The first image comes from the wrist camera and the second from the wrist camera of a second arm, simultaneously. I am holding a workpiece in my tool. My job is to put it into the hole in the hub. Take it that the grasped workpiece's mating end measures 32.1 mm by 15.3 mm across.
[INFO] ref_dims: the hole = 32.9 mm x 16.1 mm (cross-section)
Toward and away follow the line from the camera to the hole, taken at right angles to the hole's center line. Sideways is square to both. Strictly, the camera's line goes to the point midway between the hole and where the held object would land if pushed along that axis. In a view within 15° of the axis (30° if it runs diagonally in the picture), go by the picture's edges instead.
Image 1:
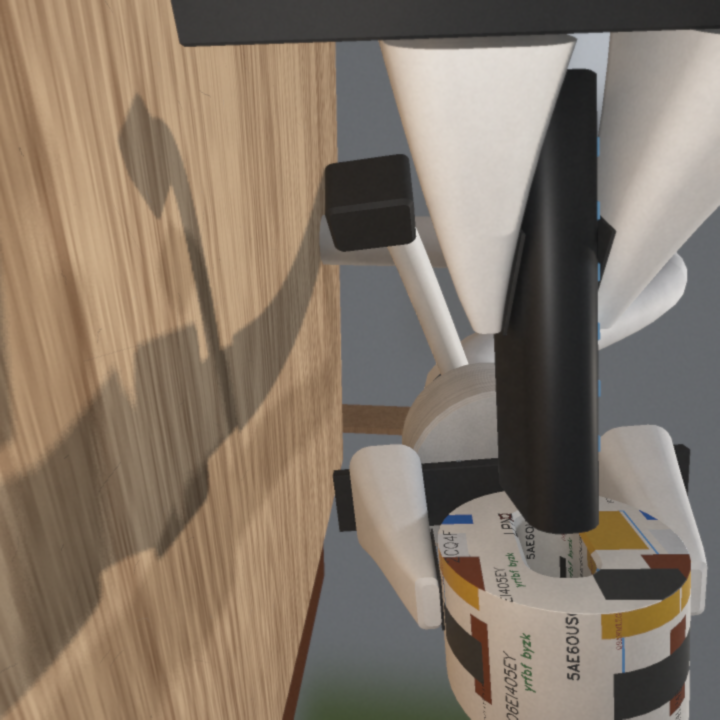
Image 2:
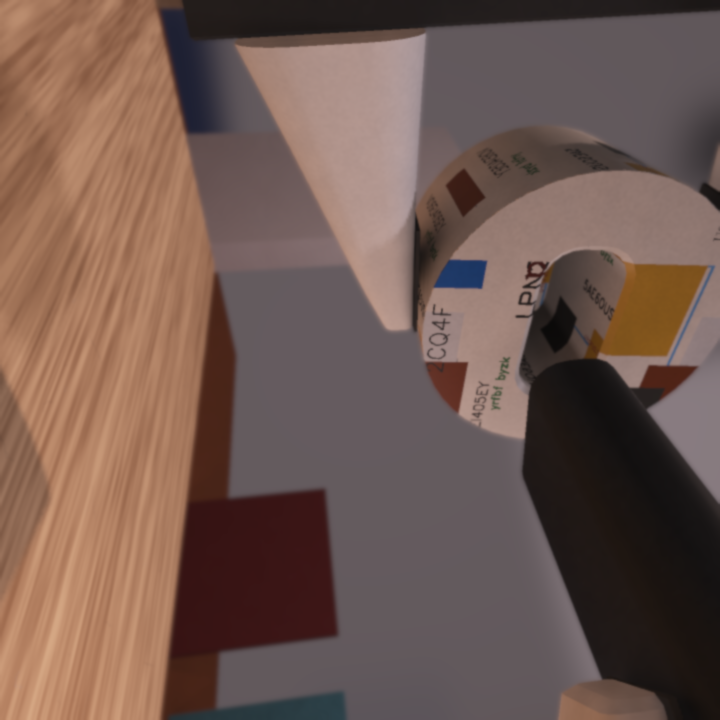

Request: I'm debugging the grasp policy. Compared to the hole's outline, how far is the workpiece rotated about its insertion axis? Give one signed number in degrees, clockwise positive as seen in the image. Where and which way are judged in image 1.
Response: -9°
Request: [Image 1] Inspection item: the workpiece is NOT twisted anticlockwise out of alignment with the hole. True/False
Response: False
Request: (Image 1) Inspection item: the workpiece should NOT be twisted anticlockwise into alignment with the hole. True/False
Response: True
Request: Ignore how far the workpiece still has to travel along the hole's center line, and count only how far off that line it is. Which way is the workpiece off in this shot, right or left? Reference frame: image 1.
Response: It's off to the left.
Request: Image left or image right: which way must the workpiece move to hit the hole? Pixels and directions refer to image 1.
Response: Image right
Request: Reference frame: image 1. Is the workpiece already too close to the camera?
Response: Yes
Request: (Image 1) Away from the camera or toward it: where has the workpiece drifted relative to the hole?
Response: Toward it
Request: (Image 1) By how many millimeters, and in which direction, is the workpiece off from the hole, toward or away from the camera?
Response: 12 mm toward the camera
